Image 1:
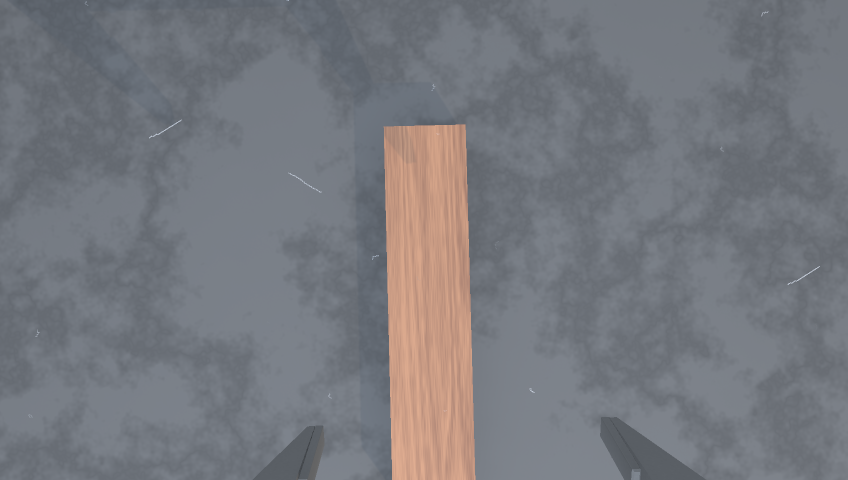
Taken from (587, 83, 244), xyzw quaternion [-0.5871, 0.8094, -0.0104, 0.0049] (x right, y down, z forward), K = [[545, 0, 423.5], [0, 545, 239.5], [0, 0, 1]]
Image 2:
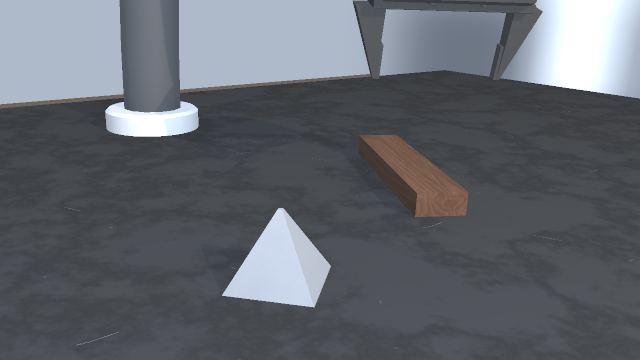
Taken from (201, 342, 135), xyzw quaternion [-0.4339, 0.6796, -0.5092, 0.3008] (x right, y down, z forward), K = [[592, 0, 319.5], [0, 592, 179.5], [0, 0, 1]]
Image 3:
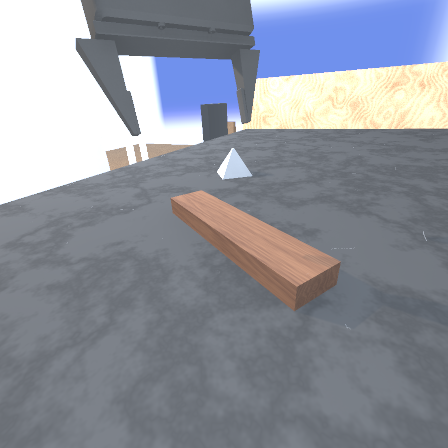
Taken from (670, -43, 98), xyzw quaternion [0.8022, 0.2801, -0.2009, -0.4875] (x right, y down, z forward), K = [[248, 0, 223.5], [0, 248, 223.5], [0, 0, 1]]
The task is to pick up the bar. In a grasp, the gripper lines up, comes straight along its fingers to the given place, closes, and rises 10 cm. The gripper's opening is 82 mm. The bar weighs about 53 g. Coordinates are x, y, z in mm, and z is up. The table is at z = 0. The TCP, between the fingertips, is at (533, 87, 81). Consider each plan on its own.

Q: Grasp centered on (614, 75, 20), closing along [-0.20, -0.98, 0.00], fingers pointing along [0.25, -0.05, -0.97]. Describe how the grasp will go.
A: The fingers miss it, and close on air.

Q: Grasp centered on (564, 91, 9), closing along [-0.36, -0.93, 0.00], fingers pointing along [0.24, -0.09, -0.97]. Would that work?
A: Yes.

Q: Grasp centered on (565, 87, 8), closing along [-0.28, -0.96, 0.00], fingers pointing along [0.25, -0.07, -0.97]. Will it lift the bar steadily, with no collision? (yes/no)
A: yes

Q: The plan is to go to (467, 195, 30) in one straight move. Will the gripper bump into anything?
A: No.

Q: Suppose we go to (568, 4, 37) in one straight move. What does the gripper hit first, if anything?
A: Nothing

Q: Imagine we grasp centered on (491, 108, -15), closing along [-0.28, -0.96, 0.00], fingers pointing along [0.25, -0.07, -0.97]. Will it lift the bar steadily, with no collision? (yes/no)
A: no

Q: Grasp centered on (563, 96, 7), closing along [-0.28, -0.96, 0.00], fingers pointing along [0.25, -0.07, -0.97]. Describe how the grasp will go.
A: It's held firmly, and lifts cleanly.

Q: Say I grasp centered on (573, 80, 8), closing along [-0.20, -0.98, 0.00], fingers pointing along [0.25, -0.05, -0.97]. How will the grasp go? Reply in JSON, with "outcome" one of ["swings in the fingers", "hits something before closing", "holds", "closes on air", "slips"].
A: {"outcome": "holds"}

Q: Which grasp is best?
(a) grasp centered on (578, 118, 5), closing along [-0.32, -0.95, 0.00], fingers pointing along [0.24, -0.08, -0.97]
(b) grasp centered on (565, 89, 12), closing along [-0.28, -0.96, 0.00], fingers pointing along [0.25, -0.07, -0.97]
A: (b)

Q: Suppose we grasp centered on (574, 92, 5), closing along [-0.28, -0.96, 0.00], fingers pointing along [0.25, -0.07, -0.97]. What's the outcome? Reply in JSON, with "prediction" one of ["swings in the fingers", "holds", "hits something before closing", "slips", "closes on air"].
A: {"prediction": "holds"}
